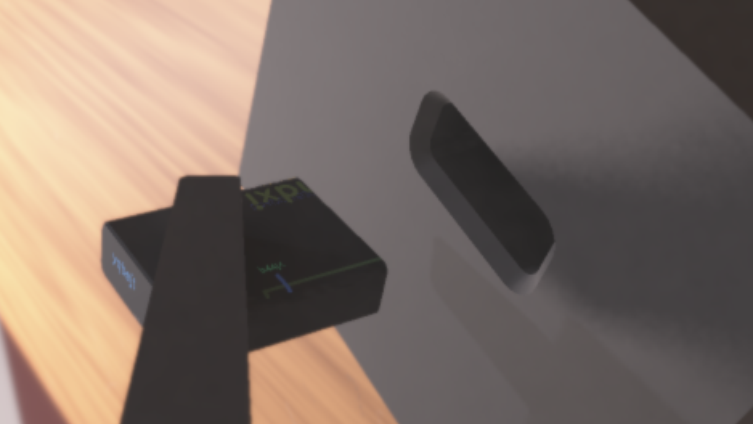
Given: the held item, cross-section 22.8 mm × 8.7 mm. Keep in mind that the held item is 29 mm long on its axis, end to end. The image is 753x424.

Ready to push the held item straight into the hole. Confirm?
Not yet. Tilt the held item's back end 3.0° down in the image and 4.3° away from the camera, pivoting on its leading end. Turn it 13.6° clockwise, as seen from its back end. Shift the held item 1 mm up in the image and 16 mm towards the camera. Then push it straight in.
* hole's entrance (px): [476, 191]
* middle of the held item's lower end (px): [336, 242]
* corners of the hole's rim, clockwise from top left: [434, 98], [548, 235], [519, 287], [414, 153]
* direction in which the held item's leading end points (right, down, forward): [0.85, -0.23, 0.47]
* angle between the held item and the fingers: 59.4°
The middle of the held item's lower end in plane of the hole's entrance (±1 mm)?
no
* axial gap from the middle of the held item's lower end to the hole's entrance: 13 mm
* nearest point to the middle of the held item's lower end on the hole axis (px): [393, 219]
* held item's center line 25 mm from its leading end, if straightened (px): [167, 299]
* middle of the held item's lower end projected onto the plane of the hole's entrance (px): [413, 216]
